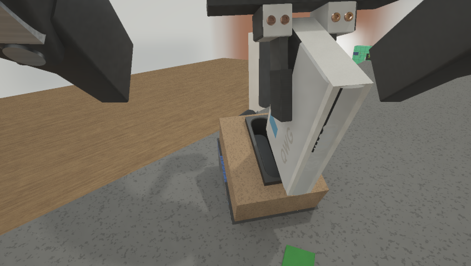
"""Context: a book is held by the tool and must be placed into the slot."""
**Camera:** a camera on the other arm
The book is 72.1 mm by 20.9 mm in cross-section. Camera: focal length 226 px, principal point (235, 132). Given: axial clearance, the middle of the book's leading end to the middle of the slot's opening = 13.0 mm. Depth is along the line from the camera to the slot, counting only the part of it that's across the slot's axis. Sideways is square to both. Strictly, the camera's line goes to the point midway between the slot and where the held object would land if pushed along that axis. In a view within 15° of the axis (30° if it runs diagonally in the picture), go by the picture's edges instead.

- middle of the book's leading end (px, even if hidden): (285, 157)
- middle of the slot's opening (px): (268, 144)
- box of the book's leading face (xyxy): [267, 128, 307, 195]
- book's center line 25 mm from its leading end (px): (291, 139)
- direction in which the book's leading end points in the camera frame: [-0.02, 0.66, 0.75]
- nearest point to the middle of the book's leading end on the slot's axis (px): (270, 136)
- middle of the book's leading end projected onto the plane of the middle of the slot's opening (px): (282, 165)
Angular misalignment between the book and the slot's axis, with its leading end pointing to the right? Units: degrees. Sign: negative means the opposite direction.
2
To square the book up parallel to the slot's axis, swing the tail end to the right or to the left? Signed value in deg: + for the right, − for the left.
2
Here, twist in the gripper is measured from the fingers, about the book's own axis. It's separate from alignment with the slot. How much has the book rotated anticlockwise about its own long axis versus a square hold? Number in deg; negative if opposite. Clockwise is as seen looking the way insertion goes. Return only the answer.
0
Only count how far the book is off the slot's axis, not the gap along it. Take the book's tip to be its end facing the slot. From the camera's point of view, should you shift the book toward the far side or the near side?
The far side
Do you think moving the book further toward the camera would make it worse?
Yes
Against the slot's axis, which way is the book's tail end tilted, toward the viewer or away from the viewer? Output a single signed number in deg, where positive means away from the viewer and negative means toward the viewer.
1
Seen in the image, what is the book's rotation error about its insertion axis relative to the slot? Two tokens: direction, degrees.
clockwise 3
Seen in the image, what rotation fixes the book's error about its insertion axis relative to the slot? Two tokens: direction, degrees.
anticlockwise 3
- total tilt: 2 degrees
